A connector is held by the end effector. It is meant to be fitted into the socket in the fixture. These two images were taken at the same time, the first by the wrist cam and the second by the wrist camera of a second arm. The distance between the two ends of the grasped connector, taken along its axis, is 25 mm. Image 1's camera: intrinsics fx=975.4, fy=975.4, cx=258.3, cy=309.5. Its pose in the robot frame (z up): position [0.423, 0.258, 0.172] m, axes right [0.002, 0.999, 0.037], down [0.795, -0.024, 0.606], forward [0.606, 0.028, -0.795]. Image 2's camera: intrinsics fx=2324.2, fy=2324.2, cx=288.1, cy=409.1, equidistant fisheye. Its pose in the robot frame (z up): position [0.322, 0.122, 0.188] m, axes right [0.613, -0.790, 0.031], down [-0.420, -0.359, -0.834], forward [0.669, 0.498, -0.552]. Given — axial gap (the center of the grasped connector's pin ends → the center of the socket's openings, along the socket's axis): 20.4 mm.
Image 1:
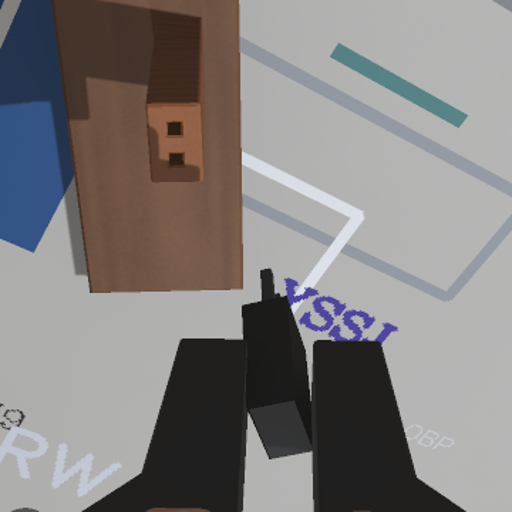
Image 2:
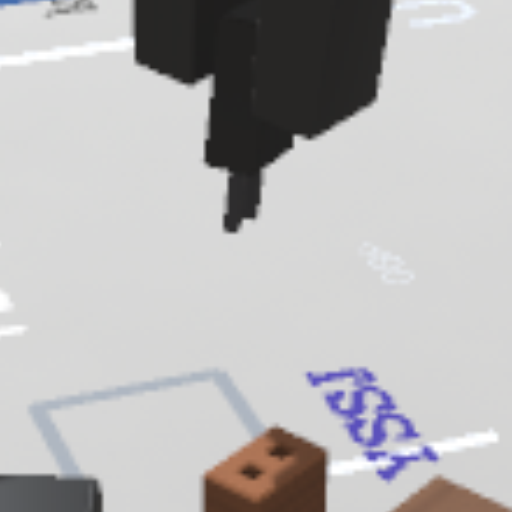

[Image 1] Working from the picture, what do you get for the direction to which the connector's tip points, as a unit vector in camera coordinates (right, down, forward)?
[-0.04, -0.72, 0.70]
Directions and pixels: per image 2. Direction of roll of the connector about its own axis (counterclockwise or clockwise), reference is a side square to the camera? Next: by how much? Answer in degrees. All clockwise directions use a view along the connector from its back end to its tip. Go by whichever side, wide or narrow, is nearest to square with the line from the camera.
Can't tell exactly from this view: probably between 44 degrees clockwise and 11 degrees clockwise. I'd look again from closer, or from another side.
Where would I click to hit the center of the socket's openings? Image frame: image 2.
(266, 460)
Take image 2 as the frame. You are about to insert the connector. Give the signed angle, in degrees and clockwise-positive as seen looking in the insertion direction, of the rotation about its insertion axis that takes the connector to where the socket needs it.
+15°
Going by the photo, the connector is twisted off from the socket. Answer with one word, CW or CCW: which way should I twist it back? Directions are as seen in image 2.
CW
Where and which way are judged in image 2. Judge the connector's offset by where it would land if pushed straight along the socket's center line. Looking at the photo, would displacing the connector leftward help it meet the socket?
No
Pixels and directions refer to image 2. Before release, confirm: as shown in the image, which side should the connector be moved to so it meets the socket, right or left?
Right
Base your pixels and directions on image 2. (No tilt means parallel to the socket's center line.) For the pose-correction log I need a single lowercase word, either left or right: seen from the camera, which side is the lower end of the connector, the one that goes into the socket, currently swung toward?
left
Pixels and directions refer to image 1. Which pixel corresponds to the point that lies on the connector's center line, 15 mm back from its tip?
(277, 366)
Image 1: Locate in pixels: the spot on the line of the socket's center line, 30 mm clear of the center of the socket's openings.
(167, 258)
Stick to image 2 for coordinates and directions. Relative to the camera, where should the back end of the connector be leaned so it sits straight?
Toward the camera
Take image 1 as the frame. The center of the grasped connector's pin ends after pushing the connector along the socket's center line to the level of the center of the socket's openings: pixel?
(265, 208)
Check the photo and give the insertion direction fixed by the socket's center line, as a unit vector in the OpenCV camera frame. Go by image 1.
[-0.04, -0.61, 0.79]
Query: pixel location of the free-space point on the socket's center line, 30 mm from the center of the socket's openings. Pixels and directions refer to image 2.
(274, 224)
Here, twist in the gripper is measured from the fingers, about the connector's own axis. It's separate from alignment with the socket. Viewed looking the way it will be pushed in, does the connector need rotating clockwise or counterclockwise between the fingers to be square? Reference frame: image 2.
clockwise
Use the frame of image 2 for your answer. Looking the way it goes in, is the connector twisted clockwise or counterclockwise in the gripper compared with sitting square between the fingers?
It's twisted counterclockwise in the gripper.
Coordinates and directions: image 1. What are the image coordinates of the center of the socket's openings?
(174, 144)
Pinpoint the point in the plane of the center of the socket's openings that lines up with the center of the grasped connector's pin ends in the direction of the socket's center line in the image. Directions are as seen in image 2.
(237, 375)
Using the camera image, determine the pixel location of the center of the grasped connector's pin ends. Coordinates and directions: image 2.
(240, 223)
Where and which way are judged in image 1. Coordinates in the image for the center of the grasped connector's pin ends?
(271, 285)
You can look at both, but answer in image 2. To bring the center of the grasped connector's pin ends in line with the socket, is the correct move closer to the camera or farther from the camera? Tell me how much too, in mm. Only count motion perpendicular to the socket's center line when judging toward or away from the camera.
17 mm closer
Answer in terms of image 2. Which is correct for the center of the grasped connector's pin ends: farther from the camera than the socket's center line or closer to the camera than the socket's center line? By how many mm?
17 mm farther
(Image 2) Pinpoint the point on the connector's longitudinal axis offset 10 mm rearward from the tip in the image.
(250, 140)
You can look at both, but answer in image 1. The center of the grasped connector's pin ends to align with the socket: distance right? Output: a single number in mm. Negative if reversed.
-14
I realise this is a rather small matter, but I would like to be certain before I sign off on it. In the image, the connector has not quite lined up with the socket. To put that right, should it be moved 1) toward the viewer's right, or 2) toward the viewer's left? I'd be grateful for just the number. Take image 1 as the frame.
2
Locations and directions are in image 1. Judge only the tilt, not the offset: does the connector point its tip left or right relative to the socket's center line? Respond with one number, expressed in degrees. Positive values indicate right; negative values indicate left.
0
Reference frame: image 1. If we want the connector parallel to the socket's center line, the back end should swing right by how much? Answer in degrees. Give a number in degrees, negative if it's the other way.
0
